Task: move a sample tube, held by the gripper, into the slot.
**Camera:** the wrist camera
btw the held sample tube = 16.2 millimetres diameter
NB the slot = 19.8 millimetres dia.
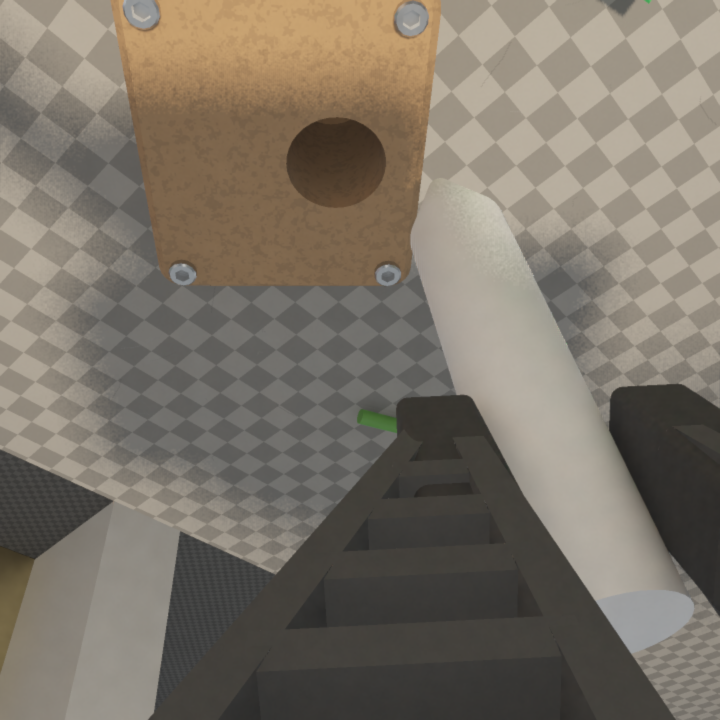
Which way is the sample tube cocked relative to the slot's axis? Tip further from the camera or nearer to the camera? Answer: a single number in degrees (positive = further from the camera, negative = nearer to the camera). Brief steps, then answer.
Tip at (439, 187)
50 mm back along its center line: (517, 386)
If it were straight, that would be at (489, 384)
The difference has a component of 7.0 px further from the camera
At about 5.06 px/mm, that's 7.0 / 5.06 = 1.4 mm
Its tail end leans asin(1.4 / 50) = 2° that way, so its tip points nearer to the camera
Answer: -2
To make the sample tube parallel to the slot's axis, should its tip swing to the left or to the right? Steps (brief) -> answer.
Tip at (439, 187)
50 mm back along its center line: (517, 386)
If it were straight, that would be at (489, 384)
The difference has a component of 28.8 px to the right
At about 7.57 px/mm, that's 28.8 / 7.57 = 3.8 mm
Its tail end leans asin(3.8 / 50) = 4° that way, so its tip points to the left
Answer: Right
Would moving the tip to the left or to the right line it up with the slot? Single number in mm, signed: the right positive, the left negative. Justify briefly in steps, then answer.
Tip at (439, 187), slot at (336, 164)
Gap along the axis ≈ 13.9 mm
Pushed straight in, it lands at (429, 150)
Its miss has a component of 94.4 px to the right
Scale that way ≈ 5.08 px/mm
Offset = 94.4 / 5.08 = 18.6 mm
Answer: -18.6
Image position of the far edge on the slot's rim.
(345, 206)
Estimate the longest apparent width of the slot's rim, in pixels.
100 px
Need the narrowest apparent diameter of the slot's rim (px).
90 px
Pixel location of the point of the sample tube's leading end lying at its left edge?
(428, 190)
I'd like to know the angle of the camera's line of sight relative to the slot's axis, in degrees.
29°
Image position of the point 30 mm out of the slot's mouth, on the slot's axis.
(341, 254)
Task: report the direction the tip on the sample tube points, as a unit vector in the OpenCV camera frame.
[-0.13, -0.70, 0.70]
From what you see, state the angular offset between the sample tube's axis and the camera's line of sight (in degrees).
34°
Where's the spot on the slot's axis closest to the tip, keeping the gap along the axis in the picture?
(338, 202)
